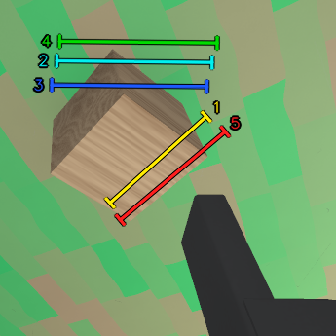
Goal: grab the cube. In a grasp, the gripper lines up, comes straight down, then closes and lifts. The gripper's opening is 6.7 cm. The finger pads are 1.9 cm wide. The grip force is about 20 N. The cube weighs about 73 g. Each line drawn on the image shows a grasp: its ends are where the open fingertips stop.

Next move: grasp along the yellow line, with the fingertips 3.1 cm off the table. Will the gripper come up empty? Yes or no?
No
